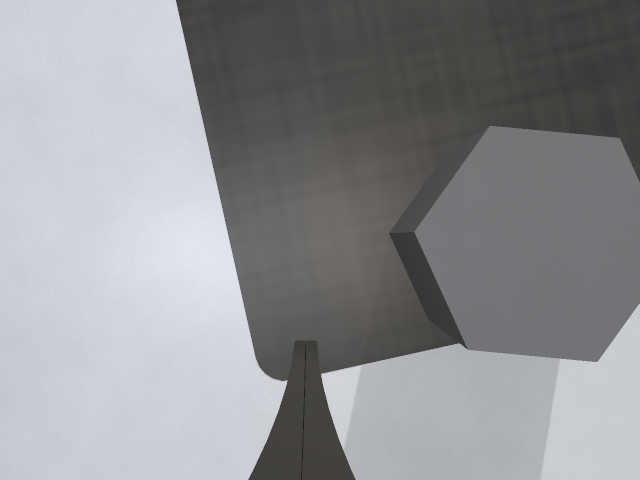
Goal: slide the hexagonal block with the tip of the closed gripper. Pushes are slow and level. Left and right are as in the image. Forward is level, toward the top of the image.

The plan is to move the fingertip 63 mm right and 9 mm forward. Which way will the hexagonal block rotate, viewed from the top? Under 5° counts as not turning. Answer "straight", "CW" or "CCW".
CCW

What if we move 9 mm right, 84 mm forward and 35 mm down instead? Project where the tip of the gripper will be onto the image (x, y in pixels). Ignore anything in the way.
[334, 86]

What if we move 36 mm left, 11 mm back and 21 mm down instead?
[197, 364]

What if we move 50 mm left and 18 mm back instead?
[127, 409]

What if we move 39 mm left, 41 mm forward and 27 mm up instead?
[124, 187]

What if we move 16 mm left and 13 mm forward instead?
[247, 298]

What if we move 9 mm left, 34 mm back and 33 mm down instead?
[282, 417]

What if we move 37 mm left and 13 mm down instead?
[189, 334]
